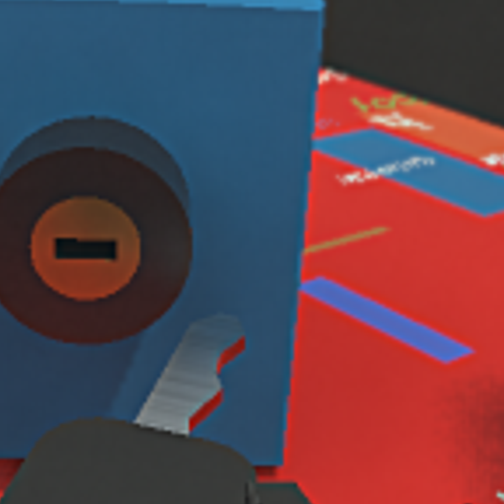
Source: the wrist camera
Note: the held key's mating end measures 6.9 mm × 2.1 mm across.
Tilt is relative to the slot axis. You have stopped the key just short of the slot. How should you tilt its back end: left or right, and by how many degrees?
Right, 19°

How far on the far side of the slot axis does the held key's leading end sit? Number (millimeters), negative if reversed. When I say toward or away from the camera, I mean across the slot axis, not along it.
+7

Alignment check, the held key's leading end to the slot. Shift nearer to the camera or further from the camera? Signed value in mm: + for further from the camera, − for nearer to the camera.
-7

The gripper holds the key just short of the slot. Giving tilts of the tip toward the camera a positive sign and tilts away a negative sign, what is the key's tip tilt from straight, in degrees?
+9°

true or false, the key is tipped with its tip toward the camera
true

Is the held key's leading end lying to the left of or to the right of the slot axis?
Right
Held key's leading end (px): (227, 322)
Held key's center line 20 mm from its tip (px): (172, 425)
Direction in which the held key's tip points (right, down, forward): [0.32, -0.60, 0.74]
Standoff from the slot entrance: 5 mm
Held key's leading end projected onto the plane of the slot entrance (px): (225, 302)
